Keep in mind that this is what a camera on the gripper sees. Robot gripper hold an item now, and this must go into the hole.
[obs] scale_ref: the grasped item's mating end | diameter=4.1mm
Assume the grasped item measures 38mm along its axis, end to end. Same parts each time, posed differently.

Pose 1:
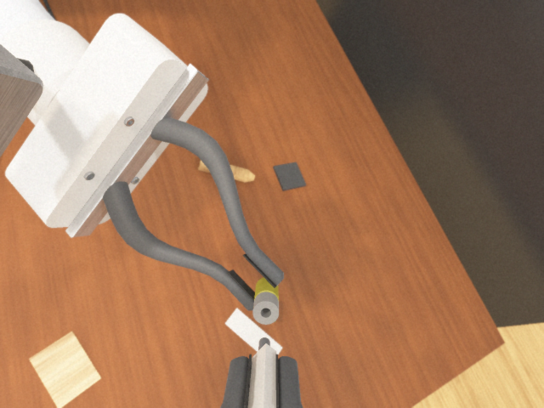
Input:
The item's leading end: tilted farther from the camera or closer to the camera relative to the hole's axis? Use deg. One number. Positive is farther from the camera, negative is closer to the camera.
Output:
0
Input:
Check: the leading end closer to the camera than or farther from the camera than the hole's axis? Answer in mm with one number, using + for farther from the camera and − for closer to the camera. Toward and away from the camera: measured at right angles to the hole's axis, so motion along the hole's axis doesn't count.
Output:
0.0
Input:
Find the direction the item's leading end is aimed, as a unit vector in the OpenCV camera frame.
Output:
[0.01, -0.23, 0.97]

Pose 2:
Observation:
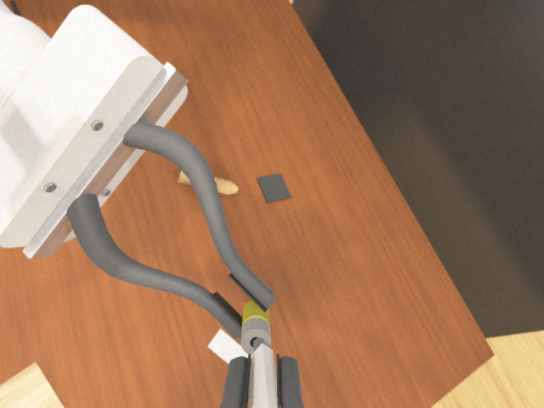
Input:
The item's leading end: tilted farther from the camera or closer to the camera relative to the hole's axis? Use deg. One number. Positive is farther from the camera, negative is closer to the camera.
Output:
-2
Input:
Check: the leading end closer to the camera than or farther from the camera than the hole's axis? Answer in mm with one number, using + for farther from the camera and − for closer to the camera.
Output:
-0.2
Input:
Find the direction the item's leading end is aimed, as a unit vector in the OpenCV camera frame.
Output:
[-0.09, -0.22, 0.97]
